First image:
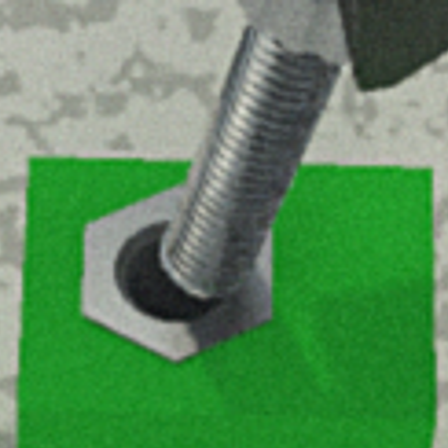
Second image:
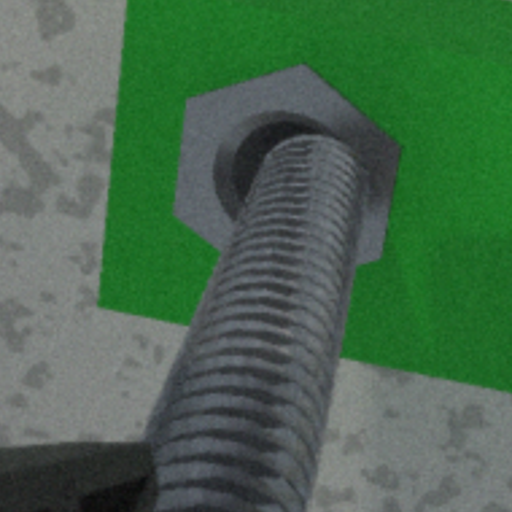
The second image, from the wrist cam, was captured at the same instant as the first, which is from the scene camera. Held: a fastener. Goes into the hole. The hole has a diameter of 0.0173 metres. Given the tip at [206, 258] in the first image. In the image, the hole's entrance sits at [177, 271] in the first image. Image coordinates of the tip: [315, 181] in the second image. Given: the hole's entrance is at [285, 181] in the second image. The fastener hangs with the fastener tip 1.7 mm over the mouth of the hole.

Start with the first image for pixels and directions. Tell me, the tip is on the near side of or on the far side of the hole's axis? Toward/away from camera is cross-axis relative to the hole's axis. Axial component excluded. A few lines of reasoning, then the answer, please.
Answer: The first image: tip at [206, 258], hole at [177, 271]
The second image: tip at [315, 181], hole at [285, 181]
Let g be the gap along the axis, d the offset away from the first image's camera, and s the offset to the right in the first image
s ≈ 4.6 mm
In the first image it looks 2.4 mm out along the axis: 0.61 g + 0.79 d - 0.01 s = 2.4
In the second image it looks -2.9 mm out along the axis: 0.43 g - 0.75 d - 0.51 s = -2.9
Solving: g = 1.8 mm, d = 1.7 mm
So: far side
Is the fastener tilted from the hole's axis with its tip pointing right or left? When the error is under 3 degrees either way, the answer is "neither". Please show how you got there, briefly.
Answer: Tip at [206, 258]
50 mm back along its center line: [276, 89]
If it were straight, that would be at [219, 52]
The difference has a component of 59.4 px right
At about 6.58 px/mm, that's 59.4 / 6.58 = 9.0 mm
Its tail end leans asin(9.0 / 50) = 10° that way, so its tip points left
So: left
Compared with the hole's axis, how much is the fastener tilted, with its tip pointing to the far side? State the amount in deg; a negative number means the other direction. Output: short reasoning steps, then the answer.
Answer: Tip at [206, 258]
50 mm back along its center line: [276, 89]
If it were straight, that would be at [219, 52]
The difference has a component of 29.3 px to the near side
At about 5.17 px/mm, that's 29.3 / 5.17 = 5.7 mm
Its tail end leans asin(5.7 / 50) = 7° that way, so its tip points to the far side
So: 7
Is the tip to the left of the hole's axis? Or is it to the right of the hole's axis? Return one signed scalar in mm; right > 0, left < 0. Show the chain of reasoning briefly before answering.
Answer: Tip at [206, 258], hole at [177, 271]
Gap along the axis ≈ 1.7 mm
Pushed straight in, it lands at [205, 264]
Its miss has a component of 27.5 px right
Scale that way ≈ 6.01 px/mm
Offset = 27.5 / 6.01 = 4.6 mm
So: 4.6
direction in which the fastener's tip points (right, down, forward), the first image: [-0.17, 0.30, 0.94]
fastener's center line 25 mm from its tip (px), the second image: [287, 271]
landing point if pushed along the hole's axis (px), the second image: [318, 178]
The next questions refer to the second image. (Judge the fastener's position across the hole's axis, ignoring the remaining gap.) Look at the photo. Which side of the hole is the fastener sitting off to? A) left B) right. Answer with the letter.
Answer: B
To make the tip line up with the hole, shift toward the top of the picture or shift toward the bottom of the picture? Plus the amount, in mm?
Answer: 0.5 mm down
